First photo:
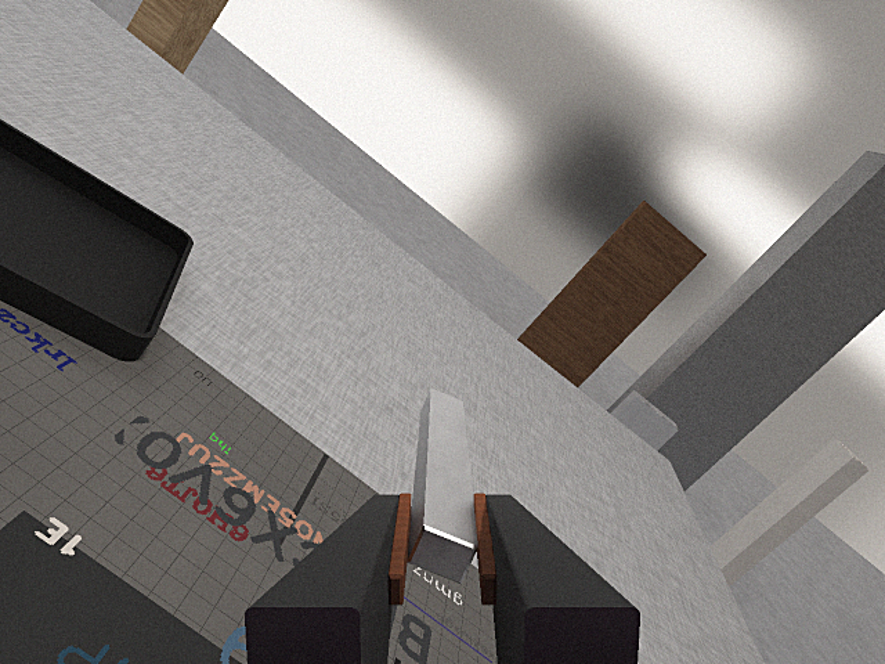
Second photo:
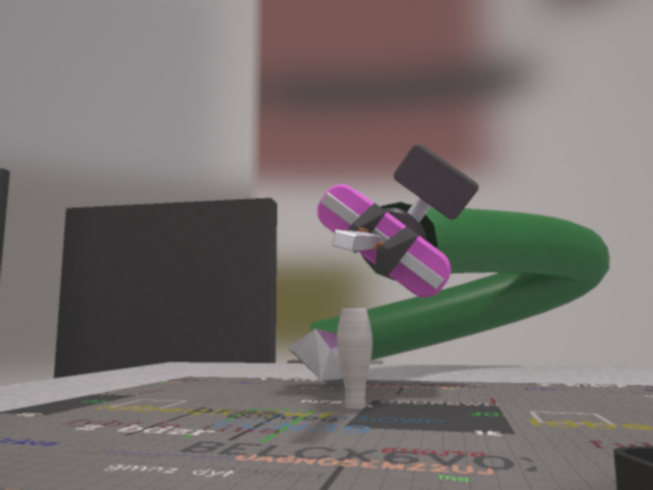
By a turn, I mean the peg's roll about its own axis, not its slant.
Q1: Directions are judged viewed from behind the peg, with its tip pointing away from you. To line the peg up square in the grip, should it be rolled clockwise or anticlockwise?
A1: anticlockwise
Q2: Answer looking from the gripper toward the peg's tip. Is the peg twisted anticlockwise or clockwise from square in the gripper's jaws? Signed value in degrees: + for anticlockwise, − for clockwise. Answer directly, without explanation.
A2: -23.3
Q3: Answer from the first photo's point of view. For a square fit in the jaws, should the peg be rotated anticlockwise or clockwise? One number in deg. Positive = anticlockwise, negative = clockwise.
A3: 23.3
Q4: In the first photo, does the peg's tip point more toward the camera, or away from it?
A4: away
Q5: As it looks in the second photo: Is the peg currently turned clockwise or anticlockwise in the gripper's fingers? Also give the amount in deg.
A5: anticlockwise, 23.3°
